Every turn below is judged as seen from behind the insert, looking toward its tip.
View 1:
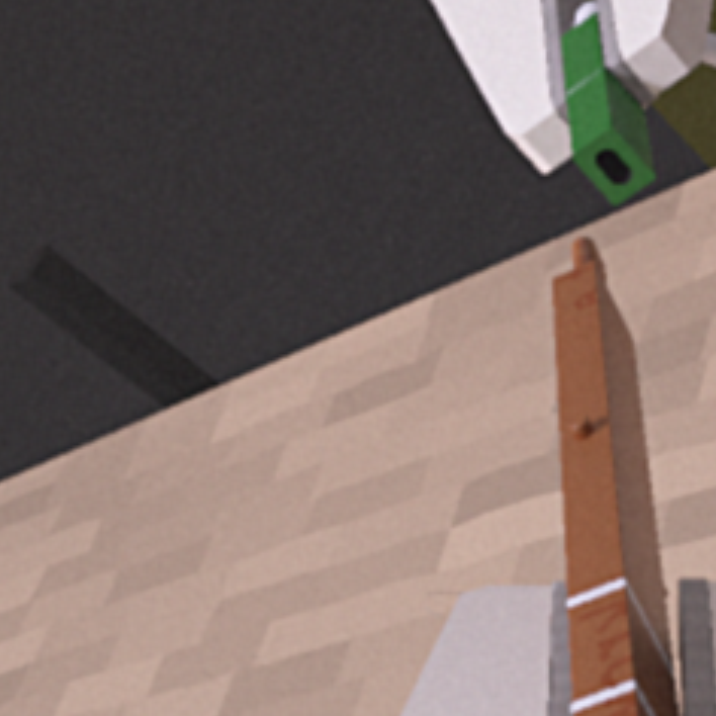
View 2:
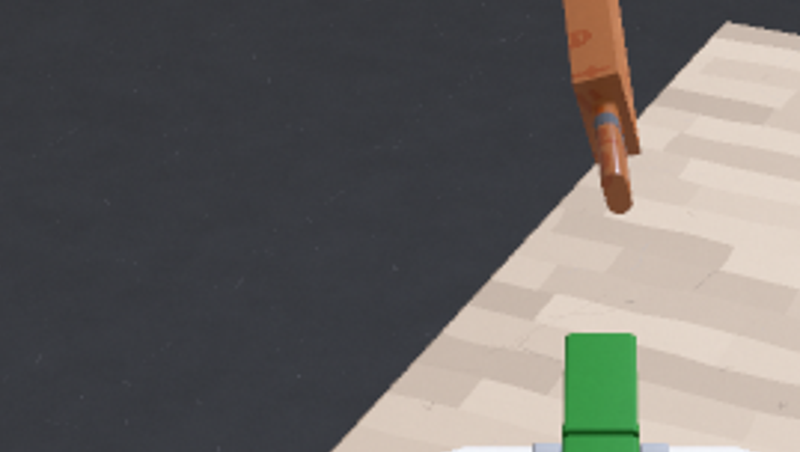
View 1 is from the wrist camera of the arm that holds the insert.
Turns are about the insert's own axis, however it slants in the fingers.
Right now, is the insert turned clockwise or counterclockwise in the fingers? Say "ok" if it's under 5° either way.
counterclockwise
